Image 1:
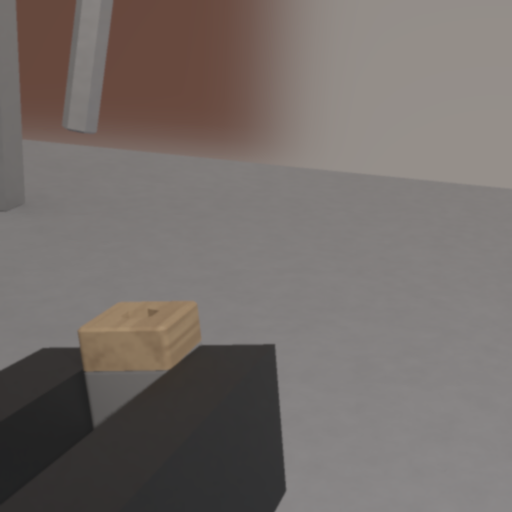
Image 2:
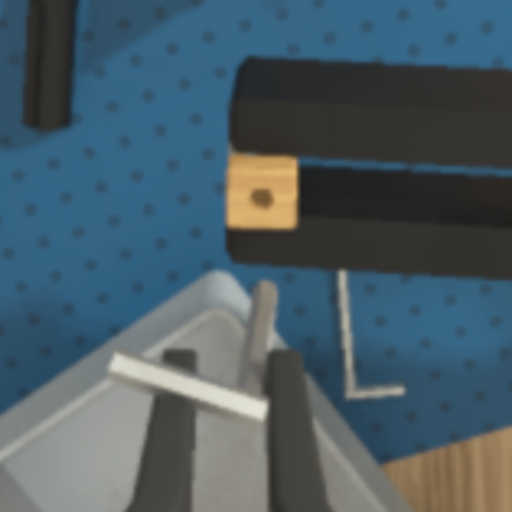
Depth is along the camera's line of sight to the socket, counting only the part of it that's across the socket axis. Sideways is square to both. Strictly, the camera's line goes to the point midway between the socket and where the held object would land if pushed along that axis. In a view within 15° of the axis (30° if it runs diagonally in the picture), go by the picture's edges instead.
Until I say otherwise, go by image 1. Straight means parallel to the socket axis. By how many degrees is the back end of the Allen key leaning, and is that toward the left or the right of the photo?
14°, toward the right.
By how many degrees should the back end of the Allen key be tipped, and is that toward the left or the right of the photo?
14°, toward the left.
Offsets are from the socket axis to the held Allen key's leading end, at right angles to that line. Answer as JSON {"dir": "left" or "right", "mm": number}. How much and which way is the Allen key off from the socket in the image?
{"dir": "left", "mm": 4.1}
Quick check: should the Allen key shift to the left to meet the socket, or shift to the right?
It should shift to the right.
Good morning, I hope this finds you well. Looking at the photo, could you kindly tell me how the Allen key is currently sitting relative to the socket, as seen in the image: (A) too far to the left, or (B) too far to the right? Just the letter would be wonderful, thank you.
A
